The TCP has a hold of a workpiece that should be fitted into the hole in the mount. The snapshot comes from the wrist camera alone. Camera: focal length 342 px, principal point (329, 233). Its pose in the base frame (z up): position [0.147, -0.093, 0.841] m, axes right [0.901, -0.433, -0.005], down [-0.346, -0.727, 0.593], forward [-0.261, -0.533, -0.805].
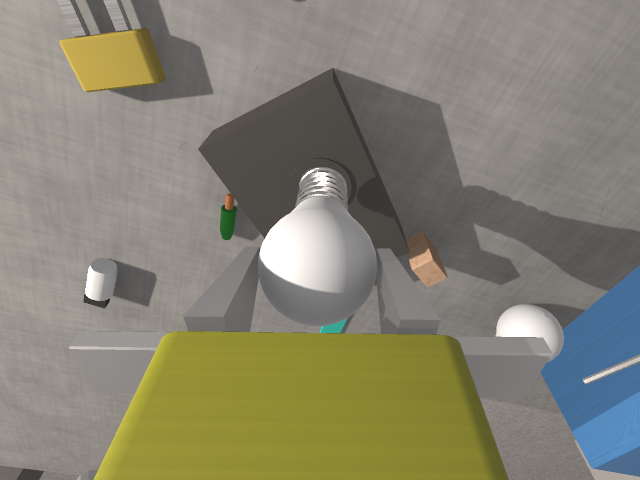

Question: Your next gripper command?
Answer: Tilt the workpiece's rear end 6° toward the camera, pivoting on its leading end. Move the workpiece 1.7 mm left and 8.0 mm away from the camera. Then guide it straight in.
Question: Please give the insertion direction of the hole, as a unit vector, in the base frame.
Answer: [0.00, 0.00, -1.00]
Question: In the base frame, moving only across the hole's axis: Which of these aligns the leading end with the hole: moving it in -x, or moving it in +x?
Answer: -x
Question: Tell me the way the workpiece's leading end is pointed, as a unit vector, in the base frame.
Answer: [0.06, 0.09, -0.99]
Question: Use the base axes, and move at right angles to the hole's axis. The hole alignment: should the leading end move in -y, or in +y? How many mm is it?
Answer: -y, 6.2 mm
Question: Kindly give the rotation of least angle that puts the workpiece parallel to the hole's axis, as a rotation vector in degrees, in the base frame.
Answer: [-5, 4, 0]
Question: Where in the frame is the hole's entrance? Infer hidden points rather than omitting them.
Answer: (320, 188)
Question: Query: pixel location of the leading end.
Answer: (323, 186)
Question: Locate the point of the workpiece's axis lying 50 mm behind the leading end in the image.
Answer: (318, 255)
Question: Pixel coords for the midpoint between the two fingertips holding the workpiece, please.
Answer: (318, 254)
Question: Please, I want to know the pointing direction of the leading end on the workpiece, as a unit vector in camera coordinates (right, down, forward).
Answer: [0.03, -0.68, 0.74]
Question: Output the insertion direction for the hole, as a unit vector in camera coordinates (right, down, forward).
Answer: [0.01, -0.59, 0.81]
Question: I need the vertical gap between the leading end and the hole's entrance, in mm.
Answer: 13.2 mm
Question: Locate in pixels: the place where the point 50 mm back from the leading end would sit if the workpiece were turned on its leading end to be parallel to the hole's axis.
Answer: (320, 245)
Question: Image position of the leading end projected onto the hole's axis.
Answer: (319, 199)
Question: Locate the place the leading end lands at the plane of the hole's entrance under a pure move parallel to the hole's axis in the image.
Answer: (323, 175)
